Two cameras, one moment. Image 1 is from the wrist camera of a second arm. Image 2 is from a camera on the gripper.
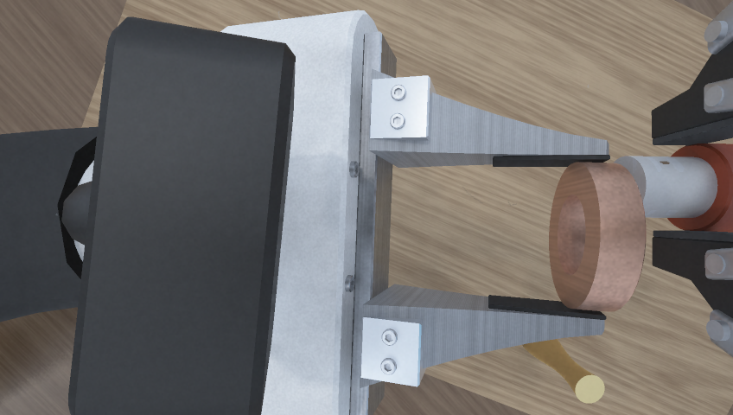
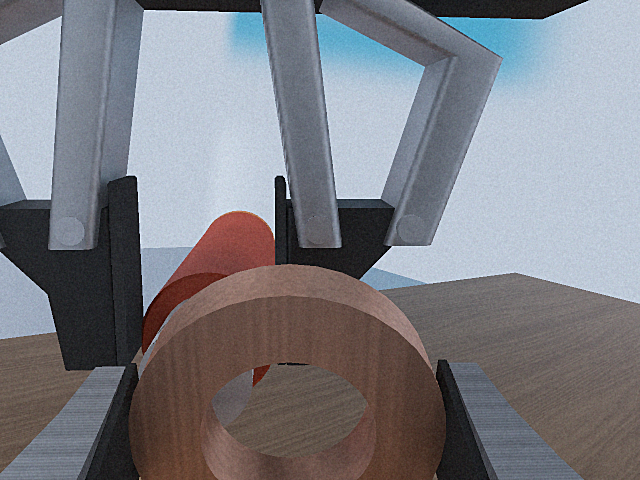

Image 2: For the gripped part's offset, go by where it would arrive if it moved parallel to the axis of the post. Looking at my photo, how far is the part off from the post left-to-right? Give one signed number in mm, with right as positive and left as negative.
+14.2 mm
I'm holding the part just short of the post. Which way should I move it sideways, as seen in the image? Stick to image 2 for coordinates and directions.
Left.
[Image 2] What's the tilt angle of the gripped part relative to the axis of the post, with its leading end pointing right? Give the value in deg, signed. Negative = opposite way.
1.0
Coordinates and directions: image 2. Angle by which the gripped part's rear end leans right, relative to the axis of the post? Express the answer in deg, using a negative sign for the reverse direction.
-1.0
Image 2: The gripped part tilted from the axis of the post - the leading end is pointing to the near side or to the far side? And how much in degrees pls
Near side, 11.7°
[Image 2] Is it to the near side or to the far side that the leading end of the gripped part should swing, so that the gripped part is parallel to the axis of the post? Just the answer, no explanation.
Far side
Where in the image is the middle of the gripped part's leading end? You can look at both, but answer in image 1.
x=607, y=236
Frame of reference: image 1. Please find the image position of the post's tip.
x=623, y=186
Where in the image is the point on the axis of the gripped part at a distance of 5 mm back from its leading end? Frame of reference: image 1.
x=588, y=235
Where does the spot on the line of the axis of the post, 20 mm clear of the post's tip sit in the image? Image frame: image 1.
x=554, y=185
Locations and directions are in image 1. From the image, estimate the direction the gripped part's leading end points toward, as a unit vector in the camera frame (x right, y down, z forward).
[0.99, 0.05, -0.16]
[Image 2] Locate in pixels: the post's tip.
x=195, y=380
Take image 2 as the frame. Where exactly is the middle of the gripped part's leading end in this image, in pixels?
x=289, y=393
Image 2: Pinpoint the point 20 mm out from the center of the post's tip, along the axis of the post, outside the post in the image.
x=174, y=446
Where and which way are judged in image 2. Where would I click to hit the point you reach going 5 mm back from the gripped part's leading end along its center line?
x=289, y=415
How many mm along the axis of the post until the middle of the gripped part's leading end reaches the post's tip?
4.3 mm
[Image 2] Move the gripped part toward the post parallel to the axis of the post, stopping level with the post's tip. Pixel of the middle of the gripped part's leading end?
x=289, y=382
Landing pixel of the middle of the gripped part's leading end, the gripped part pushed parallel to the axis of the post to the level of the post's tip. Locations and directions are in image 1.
x=622, y=236
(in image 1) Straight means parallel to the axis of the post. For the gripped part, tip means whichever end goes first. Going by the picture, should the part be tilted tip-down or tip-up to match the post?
tip-up
